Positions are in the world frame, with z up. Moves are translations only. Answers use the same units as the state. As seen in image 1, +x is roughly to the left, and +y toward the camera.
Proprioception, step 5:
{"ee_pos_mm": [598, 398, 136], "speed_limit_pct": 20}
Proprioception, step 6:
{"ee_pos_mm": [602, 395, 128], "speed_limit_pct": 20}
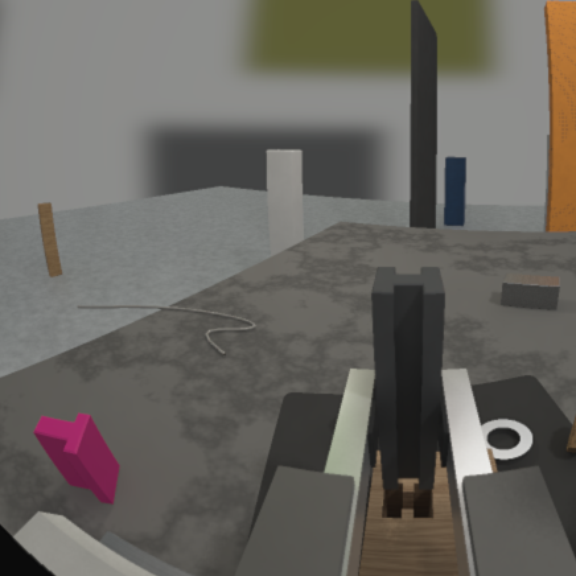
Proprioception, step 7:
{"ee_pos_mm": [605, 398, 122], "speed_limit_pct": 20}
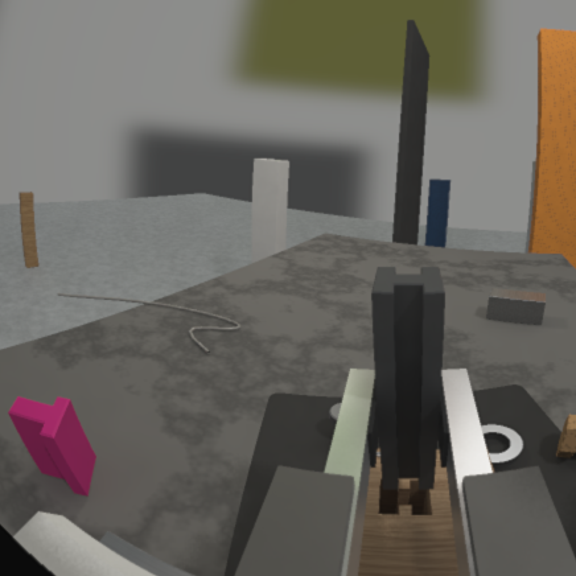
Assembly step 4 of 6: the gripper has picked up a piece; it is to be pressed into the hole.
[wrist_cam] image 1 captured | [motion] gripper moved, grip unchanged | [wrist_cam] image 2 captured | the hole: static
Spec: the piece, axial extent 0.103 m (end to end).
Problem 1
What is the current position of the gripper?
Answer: [605, 398, 122]
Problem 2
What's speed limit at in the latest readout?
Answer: 20%
